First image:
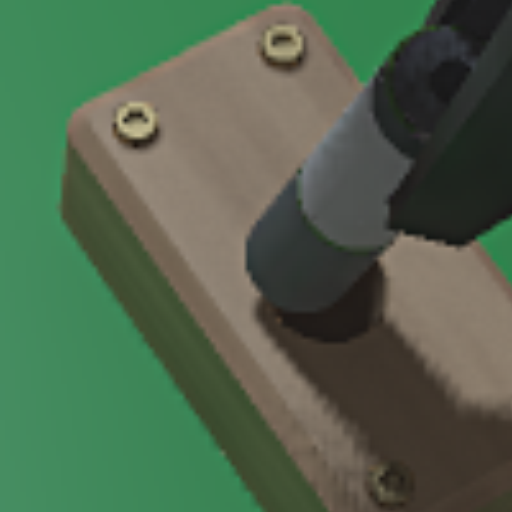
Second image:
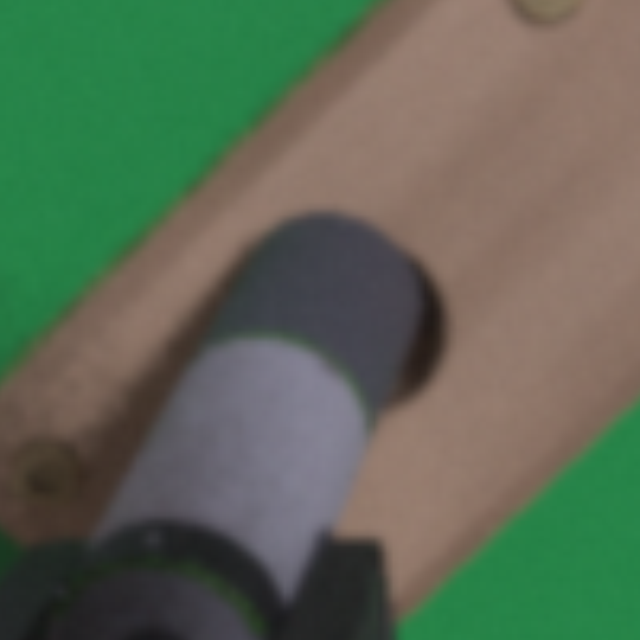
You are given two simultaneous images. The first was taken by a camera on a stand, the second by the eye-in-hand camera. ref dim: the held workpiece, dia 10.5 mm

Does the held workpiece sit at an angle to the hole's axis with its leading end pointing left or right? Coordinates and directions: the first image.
Left
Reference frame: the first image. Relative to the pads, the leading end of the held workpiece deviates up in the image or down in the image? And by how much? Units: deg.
0 deg
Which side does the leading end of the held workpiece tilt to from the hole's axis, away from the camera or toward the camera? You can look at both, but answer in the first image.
Away
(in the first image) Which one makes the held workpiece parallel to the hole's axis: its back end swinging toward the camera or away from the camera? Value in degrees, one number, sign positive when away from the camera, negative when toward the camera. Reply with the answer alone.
6
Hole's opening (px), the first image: (327, 285)
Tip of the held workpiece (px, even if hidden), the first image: (298, 260)
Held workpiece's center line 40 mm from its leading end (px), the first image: (434, 103)
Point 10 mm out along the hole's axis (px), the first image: (341, 235)
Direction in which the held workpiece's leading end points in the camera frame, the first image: [-0.18, 0.21, 0.96]
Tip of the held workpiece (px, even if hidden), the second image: (334, 291)
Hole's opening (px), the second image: (352, 327)
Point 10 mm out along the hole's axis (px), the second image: (339, 366)
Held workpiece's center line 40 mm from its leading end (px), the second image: (179, 617)
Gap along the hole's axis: 5 mm
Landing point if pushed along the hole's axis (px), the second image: (340, 274)
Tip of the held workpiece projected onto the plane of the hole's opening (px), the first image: (292, 283)
